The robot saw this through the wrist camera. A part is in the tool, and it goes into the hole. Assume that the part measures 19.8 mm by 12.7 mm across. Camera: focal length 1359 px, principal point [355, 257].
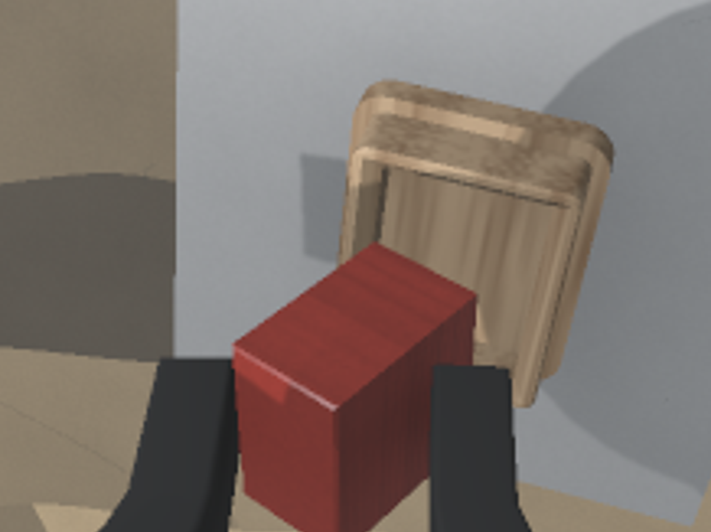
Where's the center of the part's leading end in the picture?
[424, 341]
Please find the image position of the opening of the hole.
[447, 287]
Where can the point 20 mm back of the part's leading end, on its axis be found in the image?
[290, 451]
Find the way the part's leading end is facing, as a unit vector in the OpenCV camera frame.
[0.65, -0.47, 0.60]
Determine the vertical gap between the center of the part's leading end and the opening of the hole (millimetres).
17.6 mm
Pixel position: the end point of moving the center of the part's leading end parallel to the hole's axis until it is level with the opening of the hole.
[459, 239]
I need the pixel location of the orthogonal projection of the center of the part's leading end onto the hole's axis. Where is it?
[411, 391]
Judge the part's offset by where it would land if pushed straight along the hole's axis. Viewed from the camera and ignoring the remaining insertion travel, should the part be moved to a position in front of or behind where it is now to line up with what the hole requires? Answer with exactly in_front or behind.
behind
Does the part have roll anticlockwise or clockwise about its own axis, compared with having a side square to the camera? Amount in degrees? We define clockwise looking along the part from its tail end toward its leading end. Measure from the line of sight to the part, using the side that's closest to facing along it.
Anticlockwise, 34°
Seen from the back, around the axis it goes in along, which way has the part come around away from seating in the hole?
Counterclockwise
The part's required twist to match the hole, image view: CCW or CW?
CW
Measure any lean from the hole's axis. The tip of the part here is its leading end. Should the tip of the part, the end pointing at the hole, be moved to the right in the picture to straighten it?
No
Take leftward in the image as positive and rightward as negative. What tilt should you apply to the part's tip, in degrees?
25°
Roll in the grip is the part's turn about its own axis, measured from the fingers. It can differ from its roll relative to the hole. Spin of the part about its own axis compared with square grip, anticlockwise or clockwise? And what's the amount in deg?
0°
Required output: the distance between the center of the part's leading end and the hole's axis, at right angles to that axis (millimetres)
7.3 mm
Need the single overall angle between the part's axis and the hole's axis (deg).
25°
